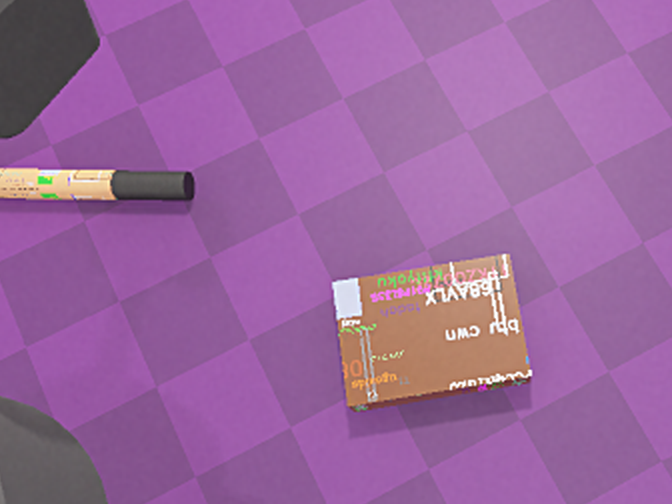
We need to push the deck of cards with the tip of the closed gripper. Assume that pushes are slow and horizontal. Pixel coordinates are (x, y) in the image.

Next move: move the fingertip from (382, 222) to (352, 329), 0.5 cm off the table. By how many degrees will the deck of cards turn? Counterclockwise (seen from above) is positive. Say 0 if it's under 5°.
34
